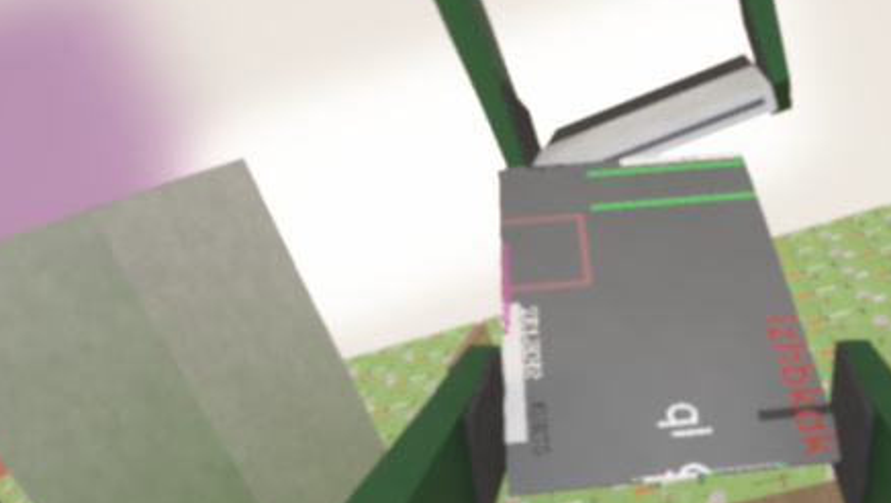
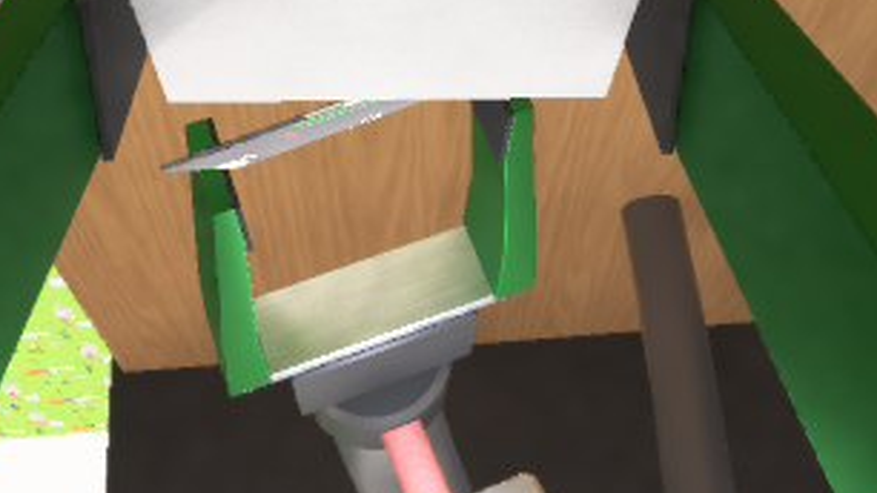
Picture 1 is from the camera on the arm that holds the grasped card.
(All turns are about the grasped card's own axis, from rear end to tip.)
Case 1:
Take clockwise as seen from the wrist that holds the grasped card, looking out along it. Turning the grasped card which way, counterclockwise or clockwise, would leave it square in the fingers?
counterclockwise
